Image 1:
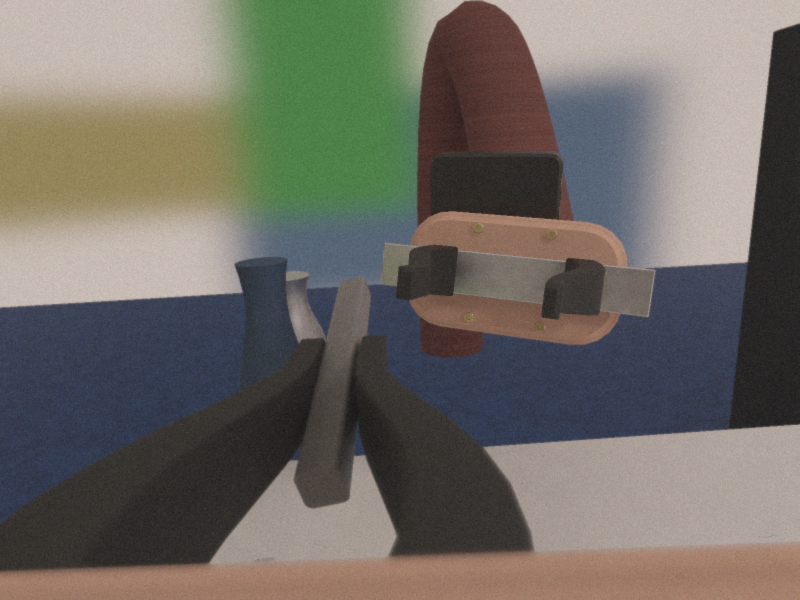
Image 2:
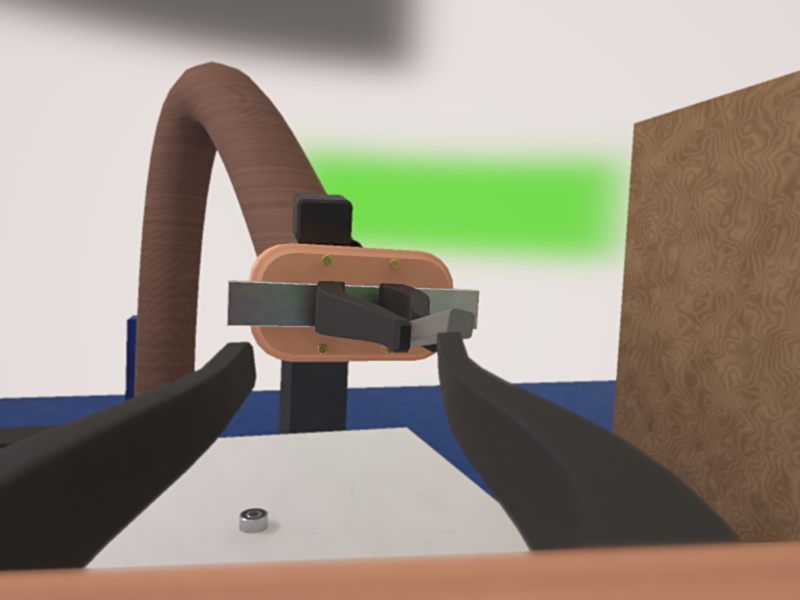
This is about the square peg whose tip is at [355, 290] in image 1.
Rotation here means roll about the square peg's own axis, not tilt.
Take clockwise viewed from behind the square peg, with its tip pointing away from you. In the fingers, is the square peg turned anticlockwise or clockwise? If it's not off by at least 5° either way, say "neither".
anticlockwise
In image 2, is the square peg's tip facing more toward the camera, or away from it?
toward
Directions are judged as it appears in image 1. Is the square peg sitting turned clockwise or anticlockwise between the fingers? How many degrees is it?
anticlockwise, 12.0°
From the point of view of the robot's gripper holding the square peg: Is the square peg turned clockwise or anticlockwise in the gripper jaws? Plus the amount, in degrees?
anticlockwise, 12.0°
